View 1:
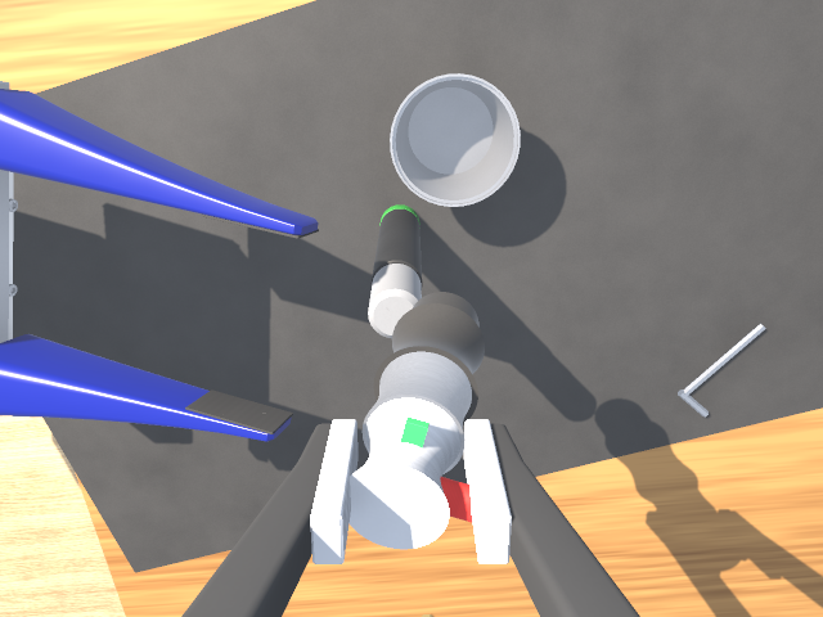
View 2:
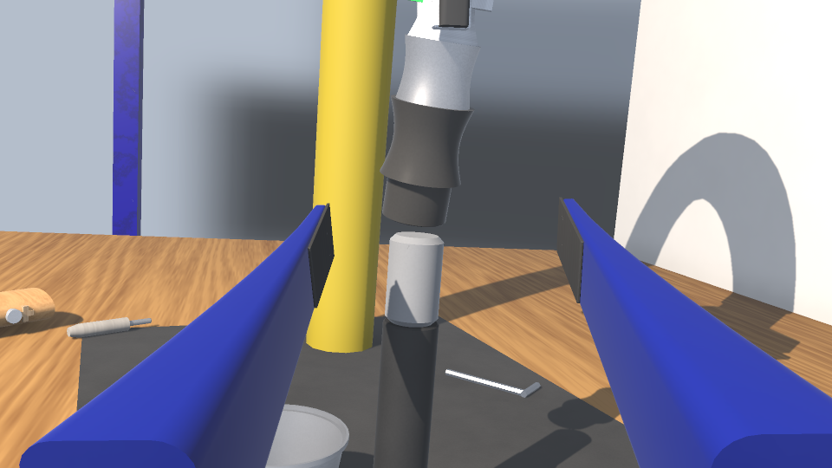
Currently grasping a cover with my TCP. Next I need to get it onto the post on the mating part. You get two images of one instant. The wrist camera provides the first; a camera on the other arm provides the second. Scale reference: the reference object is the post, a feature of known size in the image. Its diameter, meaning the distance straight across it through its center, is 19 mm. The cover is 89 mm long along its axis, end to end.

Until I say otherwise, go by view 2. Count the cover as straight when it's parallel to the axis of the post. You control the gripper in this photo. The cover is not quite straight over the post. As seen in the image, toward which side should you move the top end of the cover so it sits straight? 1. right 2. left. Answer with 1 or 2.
2
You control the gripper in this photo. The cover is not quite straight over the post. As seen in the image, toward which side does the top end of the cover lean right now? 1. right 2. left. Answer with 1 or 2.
1
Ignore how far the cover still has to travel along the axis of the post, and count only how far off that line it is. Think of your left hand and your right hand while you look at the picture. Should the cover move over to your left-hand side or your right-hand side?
It should move over to the right-hand side.
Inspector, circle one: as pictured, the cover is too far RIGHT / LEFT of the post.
Left
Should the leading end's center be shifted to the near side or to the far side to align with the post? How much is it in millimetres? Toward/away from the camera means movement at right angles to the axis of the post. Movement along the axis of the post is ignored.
near side, 16.7 mm
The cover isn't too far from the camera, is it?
Yes, it is.
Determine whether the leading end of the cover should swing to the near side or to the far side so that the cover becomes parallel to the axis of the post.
near side
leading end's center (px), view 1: [443, 323]
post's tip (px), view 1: [395, 316]
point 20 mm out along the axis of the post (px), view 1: [393, 341]
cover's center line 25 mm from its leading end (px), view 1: [433, 360]
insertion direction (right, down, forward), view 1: [0.00, -0.38, 0.92]
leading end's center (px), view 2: [413, 217]
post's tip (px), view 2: [417, 235]
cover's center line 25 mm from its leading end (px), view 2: [424, 151]
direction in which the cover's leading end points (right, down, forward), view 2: [-0.16, 0.94, 0.30]
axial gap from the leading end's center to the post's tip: 4.3 mm
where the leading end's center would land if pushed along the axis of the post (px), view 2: [412, 228]
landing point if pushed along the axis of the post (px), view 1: [443, 318]
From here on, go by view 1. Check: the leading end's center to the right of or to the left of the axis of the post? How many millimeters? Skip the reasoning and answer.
right, 16.8 mm
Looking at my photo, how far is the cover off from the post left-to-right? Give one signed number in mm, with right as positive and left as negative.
+16.8 mm
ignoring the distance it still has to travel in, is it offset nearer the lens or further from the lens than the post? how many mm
further from the lens, 1.3 mm
